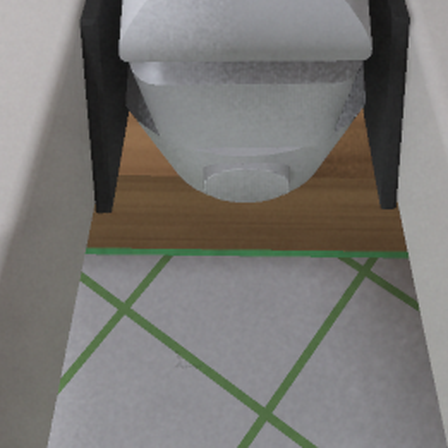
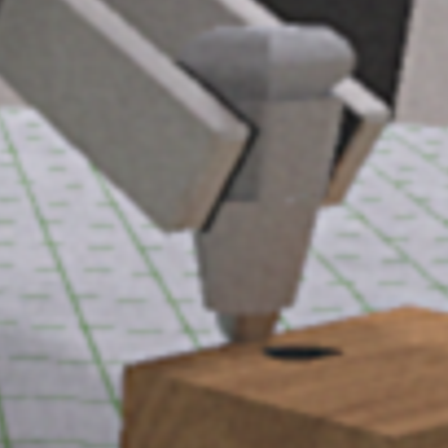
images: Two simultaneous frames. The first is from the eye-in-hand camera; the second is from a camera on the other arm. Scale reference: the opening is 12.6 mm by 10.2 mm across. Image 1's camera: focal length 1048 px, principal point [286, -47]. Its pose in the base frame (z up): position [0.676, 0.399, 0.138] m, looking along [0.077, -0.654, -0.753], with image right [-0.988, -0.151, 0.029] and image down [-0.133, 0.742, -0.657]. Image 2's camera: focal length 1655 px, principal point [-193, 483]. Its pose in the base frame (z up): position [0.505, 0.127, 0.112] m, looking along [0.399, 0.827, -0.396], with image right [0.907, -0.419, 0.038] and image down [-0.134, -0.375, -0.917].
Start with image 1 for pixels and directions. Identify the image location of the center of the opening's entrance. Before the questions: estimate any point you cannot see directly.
[252, 78]
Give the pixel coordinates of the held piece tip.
[246, 168]
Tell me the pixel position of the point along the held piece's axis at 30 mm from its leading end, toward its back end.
[246, 44]
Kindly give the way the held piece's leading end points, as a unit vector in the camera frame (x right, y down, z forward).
[-0.03, 0.57, 0.82]
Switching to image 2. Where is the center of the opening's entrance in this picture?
[303, 353]
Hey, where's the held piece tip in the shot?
[247, 339]
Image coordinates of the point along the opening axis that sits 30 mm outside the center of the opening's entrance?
[316, 168]
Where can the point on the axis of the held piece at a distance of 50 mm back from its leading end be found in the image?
[265, 33]
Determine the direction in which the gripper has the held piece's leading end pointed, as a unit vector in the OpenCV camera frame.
[0.02, 0.95, 0.31]
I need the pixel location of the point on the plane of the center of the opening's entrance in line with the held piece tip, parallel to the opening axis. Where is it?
[247, 340]
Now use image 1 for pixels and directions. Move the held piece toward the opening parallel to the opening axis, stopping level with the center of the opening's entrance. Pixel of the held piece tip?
[246, 169]
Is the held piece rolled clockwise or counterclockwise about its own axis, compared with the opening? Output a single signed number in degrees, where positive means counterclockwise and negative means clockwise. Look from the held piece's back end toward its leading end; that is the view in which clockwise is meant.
+2
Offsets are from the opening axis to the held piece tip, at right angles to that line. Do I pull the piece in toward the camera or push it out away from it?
Push it out away from the camera, 12 mm.
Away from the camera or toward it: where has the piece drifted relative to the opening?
Toward it
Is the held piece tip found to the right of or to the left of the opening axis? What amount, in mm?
Left, 1 mm
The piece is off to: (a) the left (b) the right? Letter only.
a
